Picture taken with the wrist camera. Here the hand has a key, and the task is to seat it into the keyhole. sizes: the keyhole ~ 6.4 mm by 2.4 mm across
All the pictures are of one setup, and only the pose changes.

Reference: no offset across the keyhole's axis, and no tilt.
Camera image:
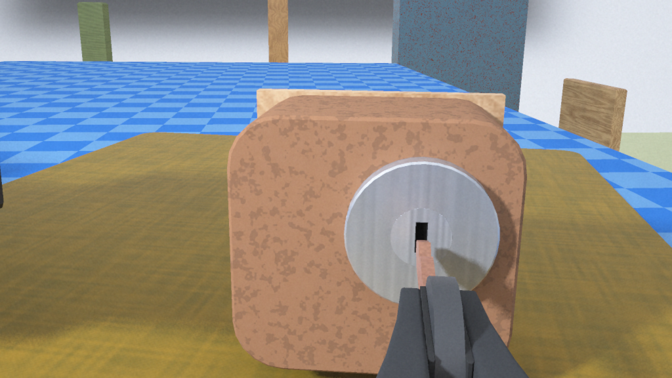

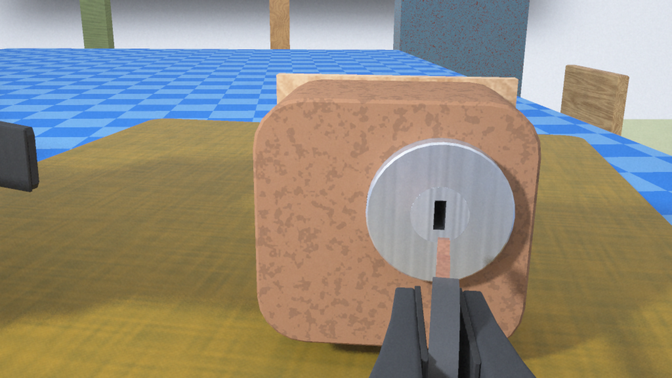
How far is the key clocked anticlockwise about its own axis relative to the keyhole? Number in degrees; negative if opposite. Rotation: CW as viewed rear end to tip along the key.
0
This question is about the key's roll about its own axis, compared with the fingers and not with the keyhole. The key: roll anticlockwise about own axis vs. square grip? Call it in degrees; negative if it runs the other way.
0
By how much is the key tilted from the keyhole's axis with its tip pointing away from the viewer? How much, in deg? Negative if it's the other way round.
1
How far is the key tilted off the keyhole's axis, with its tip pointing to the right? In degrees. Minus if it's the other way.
5
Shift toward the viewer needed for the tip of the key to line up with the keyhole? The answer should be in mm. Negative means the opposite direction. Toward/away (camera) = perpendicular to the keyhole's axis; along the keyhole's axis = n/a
1.6
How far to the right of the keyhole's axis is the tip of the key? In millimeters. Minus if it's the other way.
-0.5
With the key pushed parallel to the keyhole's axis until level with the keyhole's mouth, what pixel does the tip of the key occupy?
[439, 222]
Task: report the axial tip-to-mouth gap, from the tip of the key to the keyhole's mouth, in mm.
11.1 mm

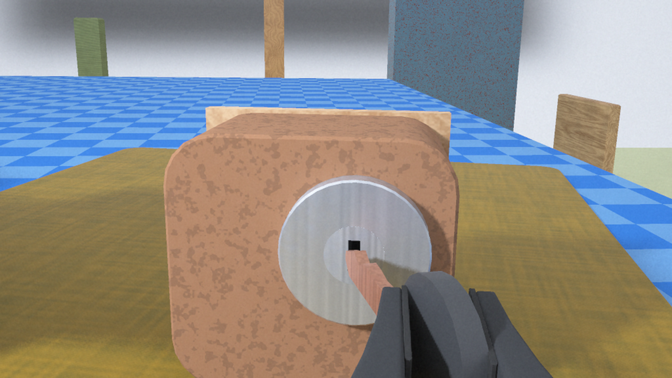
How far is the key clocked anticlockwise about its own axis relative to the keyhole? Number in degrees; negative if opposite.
0
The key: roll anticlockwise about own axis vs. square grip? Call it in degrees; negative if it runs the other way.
0
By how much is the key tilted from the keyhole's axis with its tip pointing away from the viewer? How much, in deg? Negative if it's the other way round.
4
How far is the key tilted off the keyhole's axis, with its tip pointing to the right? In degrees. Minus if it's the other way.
-17
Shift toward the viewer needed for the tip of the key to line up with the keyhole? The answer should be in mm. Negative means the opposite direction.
-1.5
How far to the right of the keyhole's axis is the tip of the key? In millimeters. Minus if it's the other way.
-0.6
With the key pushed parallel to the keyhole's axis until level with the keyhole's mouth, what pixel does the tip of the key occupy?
[352, 248]
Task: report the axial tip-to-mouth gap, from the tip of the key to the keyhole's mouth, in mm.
4.0 mm

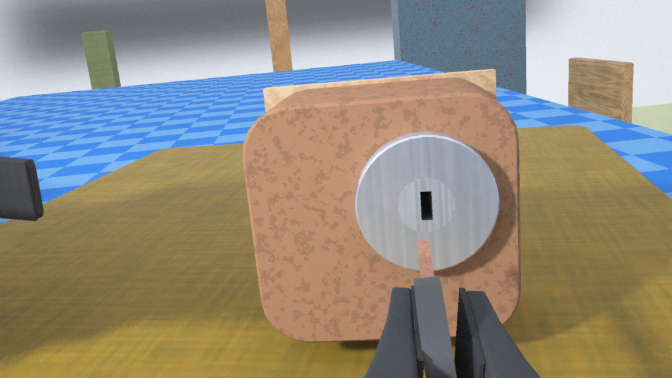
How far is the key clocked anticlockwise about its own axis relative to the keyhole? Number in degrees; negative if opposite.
5
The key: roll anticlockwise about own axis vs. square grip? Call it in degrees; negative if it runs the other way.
11
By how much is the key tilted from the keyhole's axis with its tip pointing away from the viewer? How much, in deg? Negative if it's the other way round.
0
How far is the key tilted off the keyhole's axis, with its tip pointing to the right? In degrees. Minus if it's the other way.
0
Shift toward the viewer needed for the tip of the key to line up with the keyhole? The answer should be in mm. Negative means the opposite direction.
2.8
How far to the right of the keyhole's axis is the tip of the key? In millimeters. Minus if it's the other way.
-1.9
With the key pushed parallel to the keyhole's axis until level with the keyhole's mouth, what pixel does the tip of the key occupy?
[419, 219]
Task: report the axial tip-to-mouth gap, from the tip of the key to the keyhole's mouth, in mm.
15.5 mm

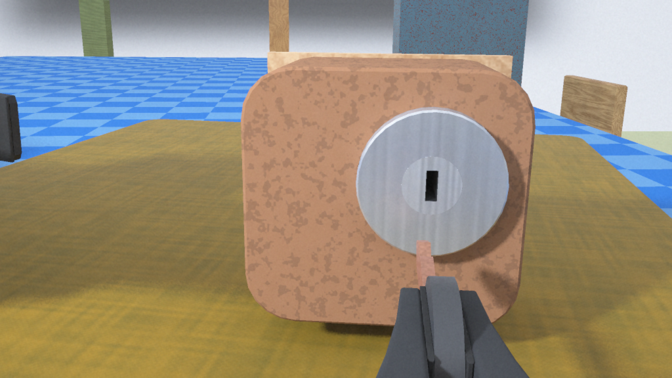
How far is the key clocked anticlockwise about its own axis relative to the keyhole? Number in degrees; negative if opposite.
0
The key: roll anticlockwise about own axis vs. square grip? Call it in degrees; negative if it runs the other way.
0
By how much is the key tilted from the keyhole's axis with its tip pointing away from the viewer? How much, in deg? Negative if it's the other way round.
0
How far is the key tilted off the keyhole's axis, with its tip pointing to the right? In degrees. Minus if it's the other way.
0
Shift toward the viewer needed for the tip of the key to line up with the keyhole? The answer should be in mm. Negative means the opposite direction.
8.6
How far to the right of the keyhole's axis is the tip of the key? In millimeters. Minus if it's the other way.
-3.9
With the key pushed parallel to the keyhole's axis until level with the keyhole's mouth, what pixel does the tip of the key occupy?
[419, 229]
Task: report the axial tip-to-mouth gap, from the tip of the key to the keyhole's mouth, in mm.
9.3 mm

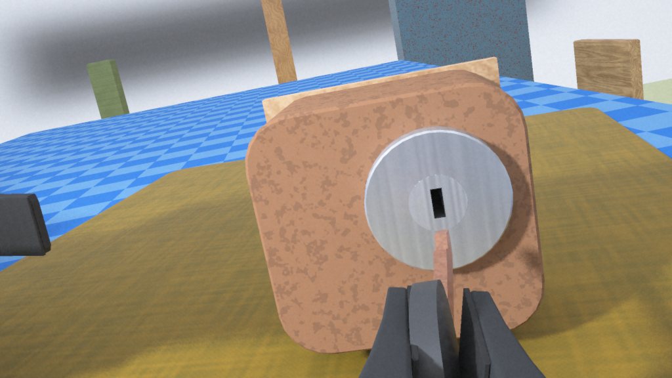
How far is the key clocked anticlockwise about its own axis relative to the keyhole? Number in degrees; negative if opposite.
3
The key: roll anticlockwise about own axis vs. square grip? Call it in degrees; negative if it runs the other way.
15
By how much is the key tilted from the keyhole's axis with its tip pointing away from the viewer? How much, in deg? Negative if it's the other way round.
-2
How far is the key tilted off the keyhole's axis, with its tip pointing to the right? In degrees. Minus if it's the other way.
5
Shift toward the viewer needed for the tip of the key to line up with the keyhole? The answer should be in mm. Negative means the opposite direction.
2.6
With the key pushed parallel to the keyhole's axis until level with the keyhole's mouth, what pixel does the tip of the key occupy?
[438, 215]
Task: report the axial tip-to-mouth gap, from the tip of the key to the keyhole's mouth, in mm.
12.1 mm

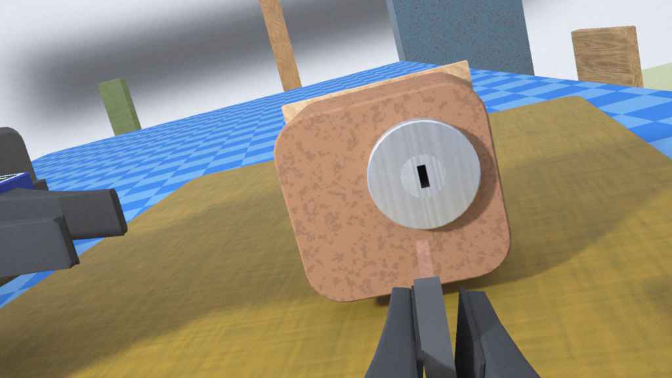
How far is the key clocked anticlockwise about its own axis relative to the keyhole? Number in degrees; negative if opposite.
-4
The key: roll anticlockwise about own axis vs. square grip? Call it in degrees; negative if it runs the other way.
11
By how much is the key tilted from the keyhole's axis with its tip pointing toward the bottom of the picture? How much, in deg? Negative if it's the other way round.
0
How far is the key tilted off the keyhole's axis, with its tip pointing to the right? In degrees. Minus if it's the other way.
0
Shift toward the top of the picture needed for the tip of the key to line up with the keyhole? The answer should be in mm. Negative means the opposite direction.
0.5
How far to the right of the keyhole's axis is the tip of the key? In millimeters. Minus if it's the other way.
-2.7
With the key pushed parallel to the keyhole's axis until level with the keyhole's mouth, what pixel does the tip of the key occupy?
[413, 177]
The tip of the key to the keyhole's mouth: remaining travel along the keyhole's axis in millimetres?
Hard to tell when looking along the axis: roughly 43 to 61 mm. A side view would settle it.

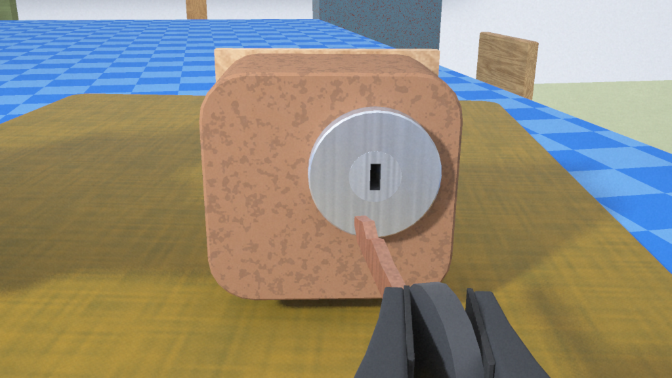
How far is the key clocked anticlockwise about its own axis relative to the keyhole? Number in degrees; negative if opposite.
0
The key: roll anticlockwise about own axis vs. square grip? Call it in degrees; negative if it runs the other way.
-1
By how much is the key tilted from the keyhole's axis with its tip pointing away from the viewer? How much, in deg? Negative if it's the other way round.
-6
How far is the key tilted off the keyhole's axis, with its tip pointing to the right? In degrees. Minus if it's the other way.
-6
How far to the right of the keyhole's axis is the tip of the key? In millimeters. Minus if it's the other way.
-5.4
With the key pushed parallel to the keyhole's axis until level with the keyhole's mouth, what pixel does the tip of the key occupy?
[351, 177]
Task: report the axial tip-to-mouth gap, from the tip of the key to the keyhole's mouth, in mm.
25.9 mm
